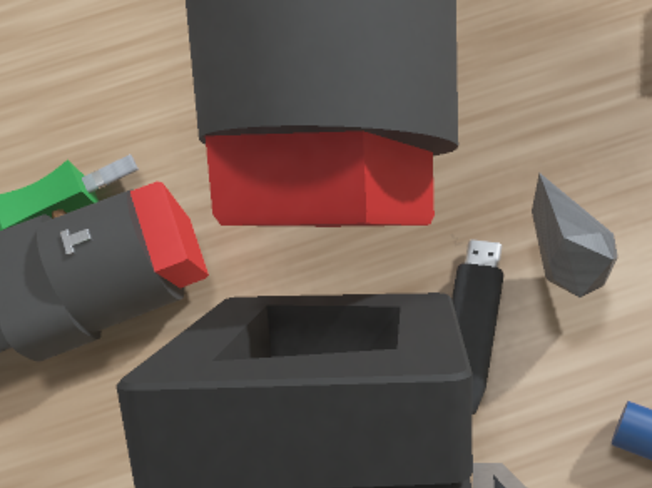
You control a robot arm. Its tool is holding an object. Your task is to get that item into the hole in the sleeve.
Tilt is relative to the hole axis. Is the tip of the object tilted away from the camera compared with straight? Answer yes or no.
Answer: no
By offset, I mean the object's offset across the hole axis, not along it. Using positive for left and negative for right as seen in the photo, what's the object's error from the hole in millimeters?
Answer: -2.4 mm
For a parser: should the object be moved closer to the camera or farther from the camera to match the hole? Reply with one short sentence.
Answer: It should be moved closer to the camera.
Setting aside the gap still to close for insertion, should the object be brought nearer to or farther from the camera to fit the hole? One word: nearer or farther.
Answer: nearer
